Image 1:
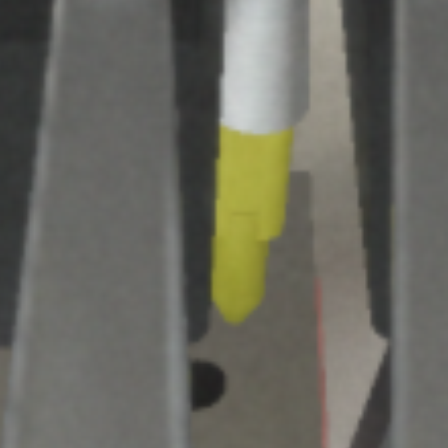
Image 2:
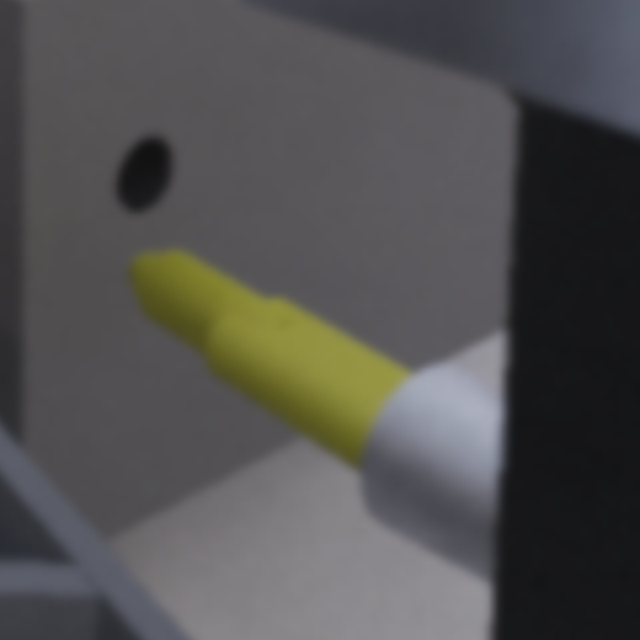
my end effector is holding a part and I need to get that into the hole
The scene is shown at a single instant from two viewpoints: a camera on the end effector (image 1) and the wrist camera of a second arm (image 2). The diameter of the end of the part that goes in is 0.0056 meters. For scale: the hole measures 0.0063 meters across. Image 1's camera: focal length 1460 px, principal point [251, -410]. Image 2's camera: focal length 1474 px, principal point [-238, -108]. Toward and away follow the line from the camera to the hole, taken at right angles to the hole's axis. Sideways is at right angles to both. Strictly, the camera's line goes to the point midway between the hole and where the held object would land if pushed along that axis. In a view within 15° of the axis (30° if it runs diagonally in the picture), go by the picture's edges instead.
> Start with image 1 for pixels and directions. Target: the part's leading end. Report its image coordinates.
[234, 314]
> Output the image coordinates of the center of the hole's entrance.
[194, 384]
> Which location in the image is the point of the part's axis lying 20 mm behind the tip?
[250, 149]
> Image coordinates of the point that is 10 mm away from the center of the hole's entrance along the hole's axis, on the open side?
[190, 300]
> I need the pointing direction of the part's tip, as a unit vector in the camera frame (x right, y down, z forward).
[-0.08, 0.95, 0.30]
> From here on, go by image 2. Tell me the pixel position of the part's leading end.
[140, 269]
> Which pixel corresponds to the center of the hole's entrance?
[145, 174]
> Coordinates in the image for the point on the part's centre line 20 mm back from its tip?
[347, 399]
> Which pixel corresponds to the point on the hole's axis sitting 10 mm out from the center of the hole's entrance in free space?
[248, 223]
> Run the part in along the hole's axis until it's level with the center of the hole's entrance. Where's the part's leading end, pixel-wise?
[107, 251]
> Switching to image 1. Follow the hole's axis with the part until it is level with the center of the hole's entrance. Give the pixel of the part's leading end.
[235, 342]
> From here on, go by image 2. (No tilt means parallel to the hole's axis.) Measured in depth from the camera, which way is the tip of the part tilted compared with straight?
Away from the camera
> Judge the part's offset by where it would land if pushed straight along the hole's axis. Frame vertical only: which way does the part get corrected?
Toward the top
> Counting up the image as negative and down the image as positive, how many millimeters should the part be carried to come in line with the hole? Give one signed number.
-6.6 mm
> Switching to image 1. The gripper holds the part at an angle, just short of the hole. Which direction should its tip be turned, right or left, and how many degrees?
Right, 6 degrees
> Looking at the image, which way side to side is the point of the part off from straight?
Left
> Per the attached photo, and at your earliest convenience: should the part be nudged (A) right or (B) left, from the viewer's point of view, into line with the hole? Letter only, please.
B
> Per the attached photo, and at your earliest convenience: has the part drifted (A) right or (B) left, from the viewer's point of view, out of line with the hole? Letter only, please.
A
